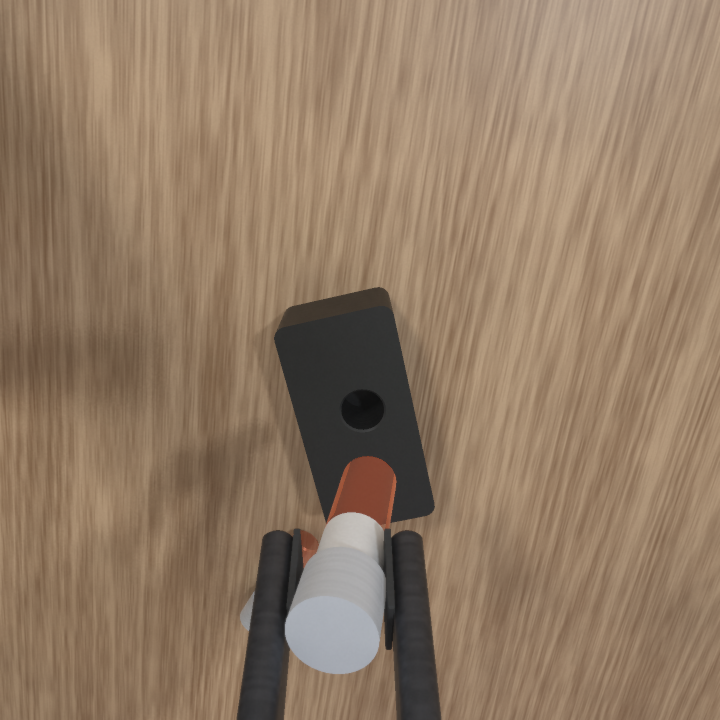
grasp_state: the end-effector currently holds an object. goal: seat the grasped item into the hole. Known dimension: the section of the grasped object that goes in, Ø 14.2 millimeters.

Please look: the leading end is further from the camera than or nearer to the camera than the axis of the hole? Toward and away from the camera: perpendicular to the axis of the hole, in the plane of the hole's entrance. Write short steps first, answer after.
Leading end at [369, 478], hole at [362, 411]
Gap along the axis ≈ 83.6 mm
Pushed straight in, it lands at [364, 370]
Its miss has a component of 40.3 px nearer to the camera
Scale that way ≈ 2.33 px/mm
Offset = 40.3 / 2.33 = 17.3 mm
Answer: nearer

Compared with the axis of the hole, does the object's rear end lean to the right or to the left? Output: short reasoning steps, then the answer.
Leading end at [369, 478]
50 mm back along its center line: [337, 613]
If it were straight, that would be at [376, 616]
The difference has a component of 38.9 px to the left
At about 5.38 px/mm, that's 38.9 / 5.38 = 7.2 mm
Its rear end leans asin(7.2 / 50) = 8° that way, so its leading end points to the right
Answer: left
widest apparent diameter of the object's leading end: 49 px
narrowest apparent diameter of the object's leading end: 42 px
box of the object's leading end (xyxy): [345, 456, 393, 499]
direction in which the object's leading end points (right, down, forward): [0.14, -0.31, 0.94]
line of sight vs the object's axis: 30°
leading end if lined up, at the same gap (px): [366, 534]
